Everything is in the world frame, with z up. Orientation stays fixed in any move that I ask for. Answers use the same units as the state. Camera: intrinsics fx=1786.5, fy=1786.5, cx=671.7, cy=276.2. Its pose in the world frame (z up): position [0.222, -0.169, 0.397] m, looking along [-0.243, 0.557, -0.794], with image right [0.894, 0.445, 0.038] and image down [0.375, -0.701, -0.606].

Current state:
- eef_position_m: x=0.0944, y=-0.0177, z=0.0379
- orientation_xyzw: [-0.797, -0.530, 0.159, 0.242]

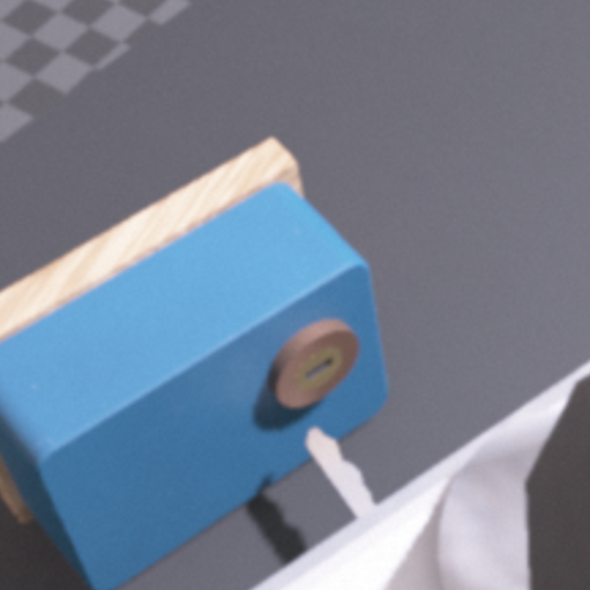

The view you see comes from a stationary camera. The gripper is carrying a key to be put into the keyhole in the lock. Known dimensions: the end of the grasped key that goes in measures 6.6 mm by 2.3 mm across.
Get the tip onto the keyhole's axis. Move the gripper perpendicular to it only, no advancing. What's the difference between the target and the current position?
x=0.0023, y=0.0058, z=0.0168
